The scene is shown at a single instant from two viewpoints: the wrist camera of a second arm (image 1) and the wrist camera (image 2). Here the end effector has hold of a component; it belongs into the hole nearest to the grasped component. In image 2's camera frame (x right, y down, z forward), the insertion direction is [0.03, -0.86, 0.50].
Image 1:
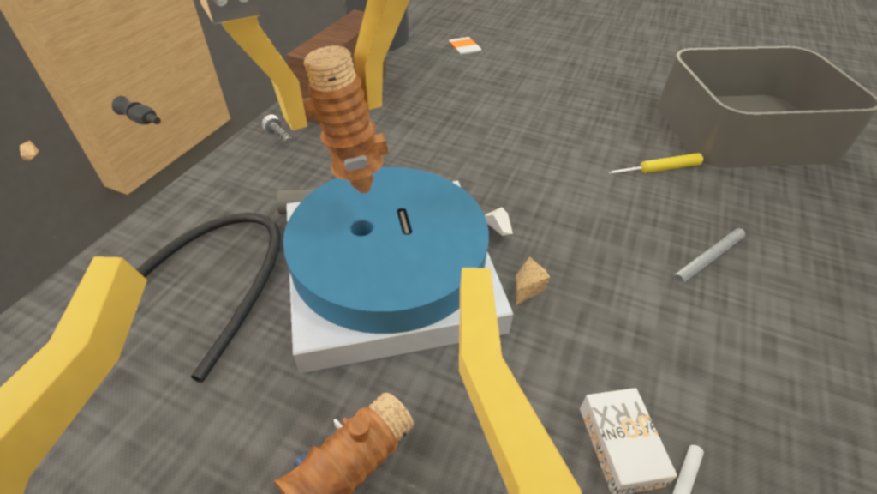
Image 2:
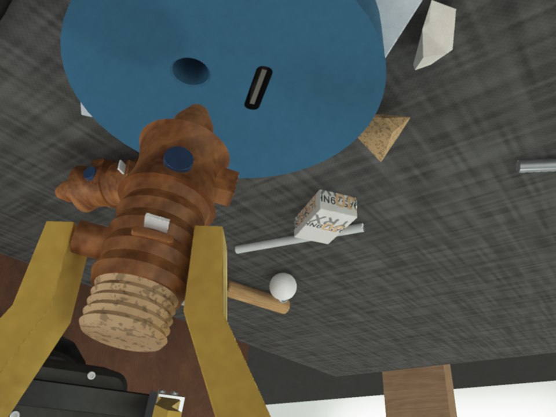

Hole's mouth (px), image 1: (361, 227)
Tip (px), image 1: (364, 189)
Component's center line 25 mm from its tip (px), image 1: (353, 151)
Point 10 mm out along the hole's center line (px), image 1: (360, 214)
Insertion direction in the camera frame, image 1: [-0.02, 0.69, 0.72]
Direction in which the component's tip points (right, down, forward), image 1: [0.12, 0.70, 0.71]
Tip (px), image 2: (198, 111)
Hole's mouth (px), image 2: (190, 73)
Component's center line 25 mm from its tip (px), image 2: (178, 170)
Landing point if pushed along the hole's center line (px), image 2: (205, 63)
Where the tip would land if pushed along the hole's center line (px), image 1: (367, 218)
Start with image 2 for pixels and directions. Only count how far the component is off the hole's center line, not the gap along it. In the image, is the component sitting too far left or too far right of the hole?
Right
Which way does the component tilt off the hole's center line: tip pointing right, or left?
Right
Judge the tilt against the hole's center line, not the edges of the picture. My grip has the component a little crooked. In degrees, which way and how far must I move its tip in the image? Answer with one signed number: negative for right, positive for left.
8°
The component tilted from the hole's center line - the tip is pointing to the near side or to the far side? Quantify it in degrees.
3 degrees to the far side
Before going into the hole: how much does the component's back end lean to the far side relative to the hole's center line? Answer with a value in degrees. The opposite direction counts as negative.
-3
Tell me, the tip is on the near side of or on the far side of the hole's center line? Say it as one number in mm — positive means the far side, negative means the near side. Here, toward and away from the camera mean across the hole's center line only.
-6.1
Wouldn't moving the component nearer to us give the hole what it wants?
No
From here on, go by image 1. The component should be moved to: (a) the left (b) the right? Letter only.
a
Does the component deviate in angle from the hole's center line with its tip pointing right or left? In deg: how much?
8 degrees right
